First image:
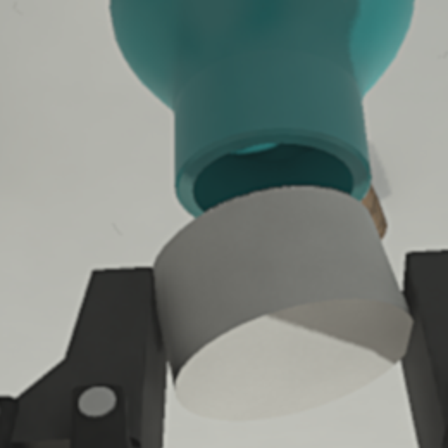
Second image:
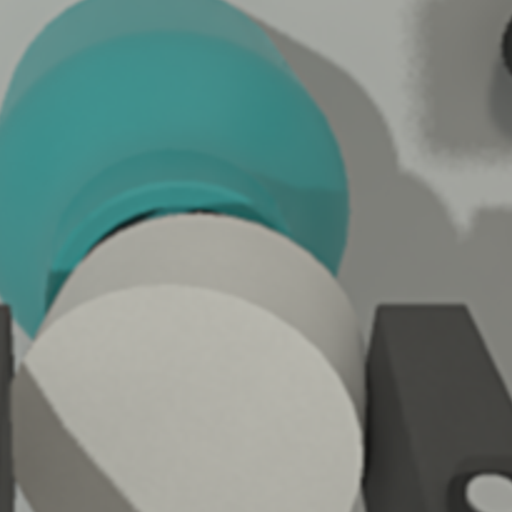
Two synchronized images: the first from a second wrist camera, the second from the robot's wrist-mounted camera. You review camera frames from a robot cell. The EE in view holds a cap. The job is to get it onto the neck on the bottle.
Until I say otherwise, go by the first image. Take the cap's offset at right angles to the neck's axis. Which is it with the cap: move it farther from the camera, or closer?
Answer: Move it farther from the camera, 1.2 mm.
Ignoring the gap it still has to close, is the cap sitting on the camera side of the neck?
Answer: Yes
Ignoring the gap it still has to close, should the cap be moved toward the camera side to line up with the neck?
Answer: No
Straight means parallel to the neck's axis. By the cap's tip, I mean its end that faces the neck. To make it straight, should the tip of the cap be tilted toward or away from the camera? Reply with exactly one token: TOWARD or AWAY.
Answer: TOWARD
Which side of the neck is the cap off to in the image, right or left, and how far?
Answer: Left, 2.3 mm
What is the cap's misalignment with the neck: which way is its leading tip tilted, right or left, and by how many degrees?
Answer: Left, 12 degrees
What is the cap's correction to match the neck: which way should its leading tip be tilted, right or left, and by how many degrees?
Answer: Right, 12 degrees
